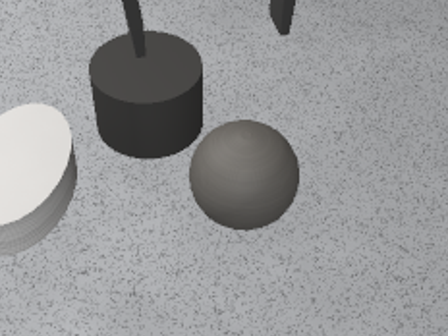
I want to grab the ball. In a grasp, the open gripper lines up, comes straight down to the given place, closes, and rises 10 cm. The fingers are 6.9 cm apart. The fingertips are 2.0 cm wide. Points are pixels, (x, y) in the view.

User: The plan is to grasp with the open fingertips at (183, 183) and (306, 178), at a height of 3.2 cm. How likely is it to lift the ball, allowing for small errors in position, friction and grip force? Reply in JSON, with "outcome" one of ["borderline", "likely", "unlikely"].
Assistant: {"outcome": "likely"}
